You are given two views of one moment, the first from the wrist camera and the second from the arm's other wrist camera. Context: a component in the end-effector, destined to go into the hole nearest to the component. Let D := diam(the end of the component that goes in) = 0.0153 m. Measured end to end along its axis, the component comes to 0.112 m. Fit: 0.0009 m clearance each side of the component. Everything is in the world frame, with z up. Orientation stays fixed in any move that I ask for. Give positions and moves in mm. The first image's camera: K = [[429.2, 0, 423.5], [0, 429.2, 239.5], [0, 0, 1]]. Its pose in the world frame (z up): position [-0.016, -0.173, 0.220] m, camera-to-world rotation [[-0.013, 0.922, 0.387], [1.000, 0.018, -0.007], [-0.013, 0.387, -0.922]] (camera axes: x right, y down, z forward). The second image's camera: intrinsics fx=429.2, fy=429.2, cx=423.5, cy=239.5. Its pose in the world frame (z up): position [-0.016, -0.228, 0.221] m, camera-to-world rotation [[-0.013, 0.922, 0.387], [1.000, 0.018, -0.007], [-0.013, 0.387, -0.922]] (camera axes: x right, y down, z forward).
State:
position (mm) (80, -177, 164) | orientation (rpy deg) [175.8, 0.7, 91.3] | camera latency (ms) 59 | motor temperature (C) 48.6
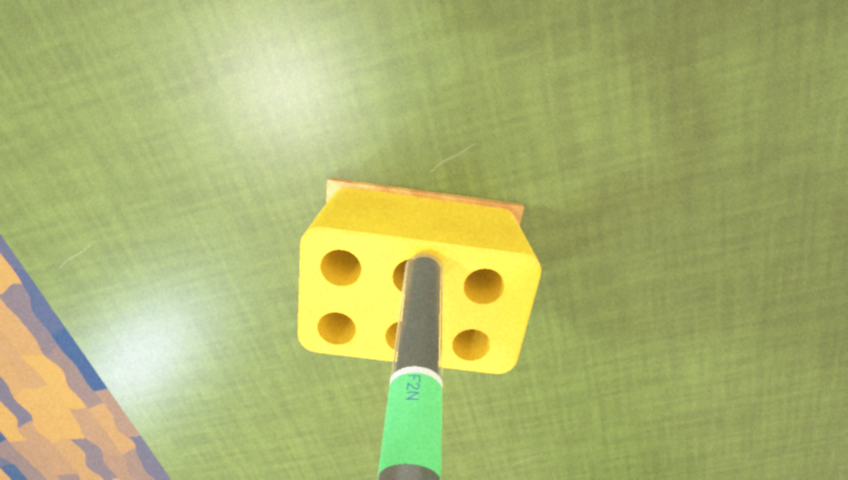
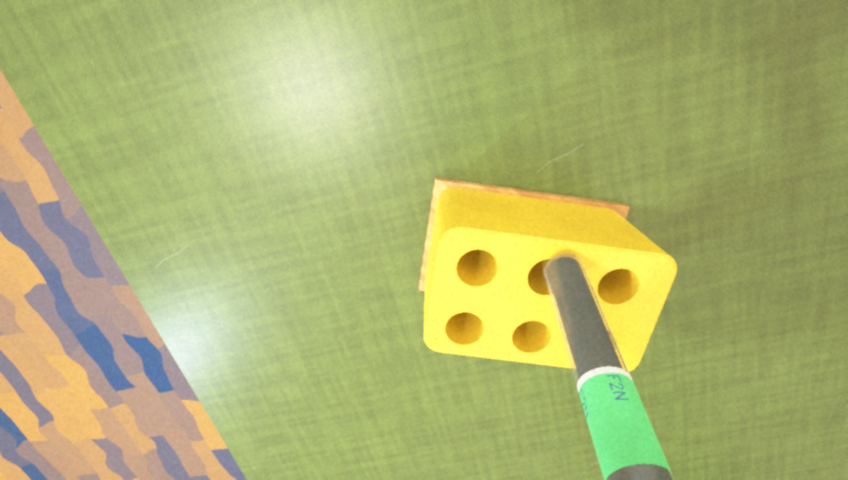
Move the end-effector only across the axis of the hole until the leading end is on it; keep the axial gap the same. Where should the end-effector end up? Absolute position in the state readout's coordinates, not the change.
(86, -182, 164)
